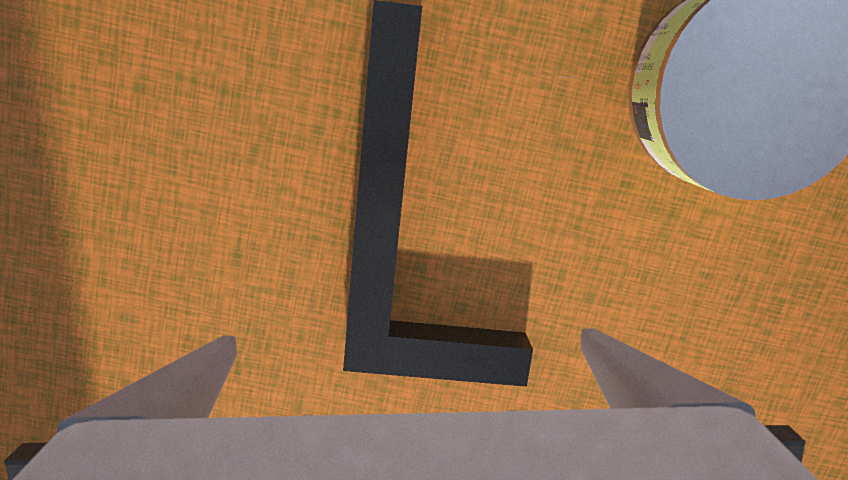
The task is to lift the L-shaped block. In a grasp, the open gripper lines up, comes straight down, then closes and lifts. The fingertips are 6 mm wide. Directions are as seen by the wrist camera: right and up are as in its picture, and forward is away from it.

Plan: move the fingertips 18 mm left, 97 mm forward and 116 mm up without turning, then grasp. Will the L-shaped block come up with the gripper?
Yes

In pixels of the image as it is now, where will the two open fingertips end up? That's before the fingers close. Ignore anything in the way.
(264, 22) and (478, 20)

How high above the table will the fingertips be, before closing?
4 mm
